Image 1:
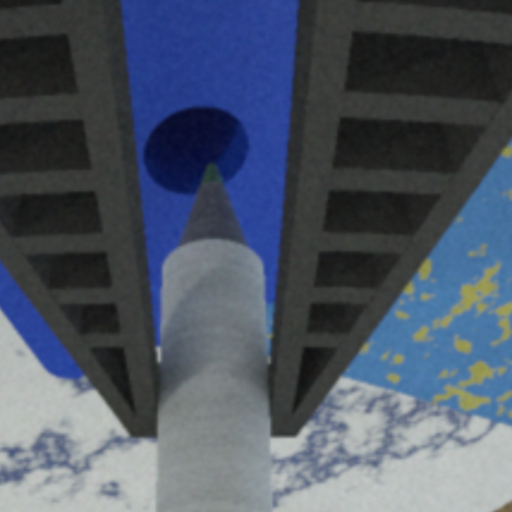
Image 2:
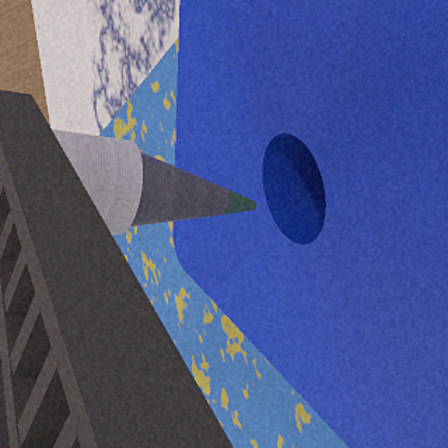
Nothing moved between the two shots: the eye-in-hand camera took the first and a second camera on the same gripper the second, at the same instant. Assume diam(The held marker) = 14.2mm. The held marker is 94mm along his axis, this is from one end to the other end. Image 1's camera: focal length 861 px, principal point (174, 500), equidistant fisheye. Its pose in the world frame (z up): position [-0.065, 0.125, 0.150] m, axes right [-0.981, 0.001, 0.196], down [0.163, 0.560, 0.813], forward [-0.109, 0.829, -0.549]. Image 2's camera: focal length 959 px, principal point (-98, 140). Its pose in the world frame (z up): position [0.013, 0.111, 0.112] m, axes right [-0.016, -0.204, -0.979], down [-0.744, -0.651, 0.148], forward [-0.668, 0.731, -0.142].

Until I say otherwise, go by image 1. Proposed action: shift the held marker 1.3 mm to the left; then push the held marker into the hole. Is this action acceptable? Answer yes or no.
No. Swing the held marker's rear end 15° to the right and 7° toward the viewer, pivoting on its leading end. Then make that move, and push it straight in.
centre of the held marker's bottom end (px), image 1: (212, 167)
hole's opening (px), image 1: (196, 151)
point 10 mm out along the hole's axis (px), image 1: (210, 185)
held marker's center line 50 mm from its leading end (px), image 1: (213, 456)
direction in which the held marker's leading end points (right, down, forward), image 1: [0.02, -0.92, 0.39]
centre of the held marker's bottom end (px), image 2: (254, 205)
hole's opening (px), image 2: (292, 188)
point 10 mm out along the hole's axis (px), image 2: (231, 199)
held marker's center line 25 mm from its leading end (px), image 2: (98, 183)
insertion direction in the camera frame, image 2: [0.98, -0.15, 0.14]
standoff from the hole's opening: 6.7 mm
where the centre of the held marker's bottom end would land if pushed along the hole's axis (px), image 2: (294, 198)
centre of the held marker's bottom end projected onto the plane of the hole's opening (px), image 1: (202, 144)
